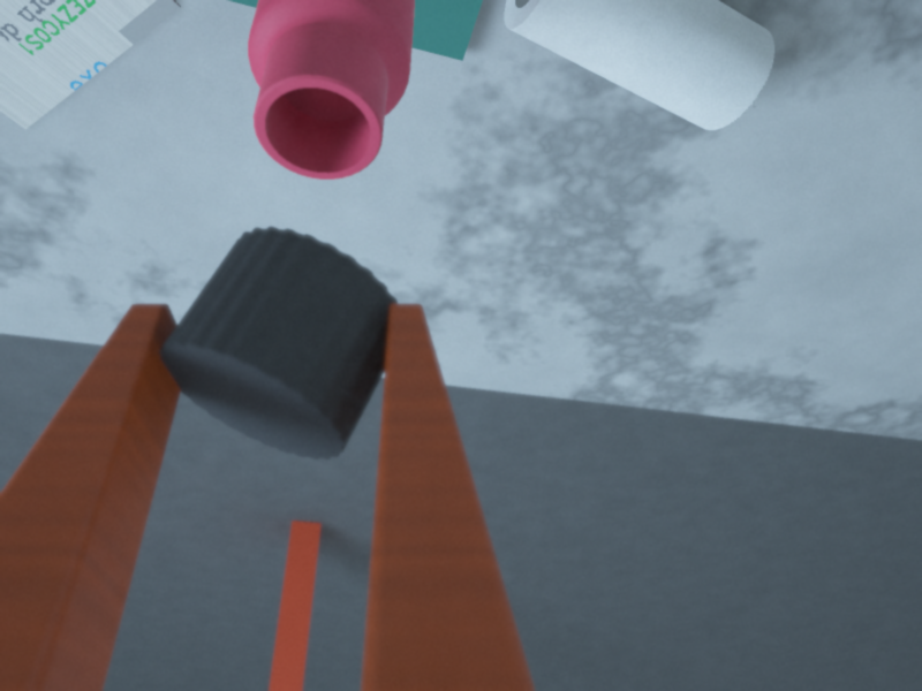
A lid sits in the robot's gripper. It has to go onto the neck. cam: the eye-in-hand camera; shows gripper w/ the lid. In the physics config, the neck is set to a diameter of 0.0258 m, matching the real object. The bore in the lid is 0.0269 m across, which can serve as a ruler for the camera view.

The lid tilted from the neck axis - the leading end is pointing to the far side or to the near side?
near side
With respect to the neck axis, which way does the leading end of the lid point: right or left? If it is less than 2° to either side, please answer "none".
right
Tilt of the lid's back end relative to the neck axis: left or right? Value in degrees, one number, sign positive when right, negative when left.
-19.9
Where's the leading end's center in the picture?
(319, 292)
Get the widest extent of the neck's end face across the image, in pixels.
127 px
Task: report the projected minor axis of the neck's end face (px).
97 px
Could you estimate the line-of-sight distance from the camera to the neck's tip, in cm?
16.6 cm
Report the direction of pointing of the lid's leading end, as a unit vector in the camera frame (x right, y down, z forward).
[0.37, -0.79, 0.48]
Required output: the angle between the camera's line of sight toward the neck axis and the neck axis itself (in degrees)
39.4°
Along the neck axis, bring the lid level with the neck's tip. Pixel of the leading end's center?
(342, 132)
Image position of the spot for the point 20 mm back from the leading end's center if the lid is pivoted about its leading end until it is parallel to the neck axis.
(305, 391)
